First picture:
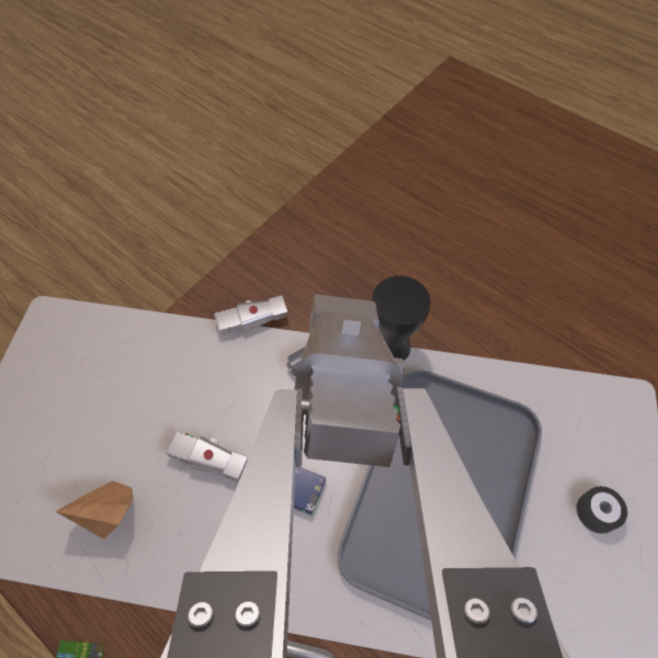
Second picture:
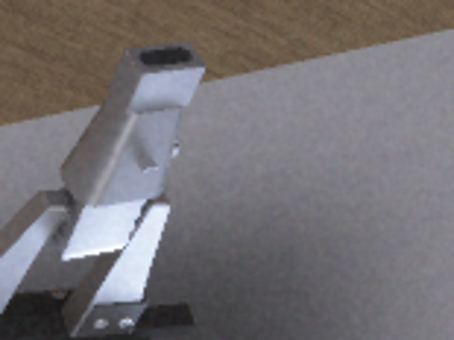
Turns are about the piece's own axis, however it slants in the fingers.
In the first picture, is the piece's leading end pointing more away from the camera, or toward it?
Away
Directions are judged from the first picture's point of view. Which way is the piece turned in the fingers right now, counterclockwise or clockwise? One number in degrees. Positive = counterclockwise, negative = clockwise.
-8.9
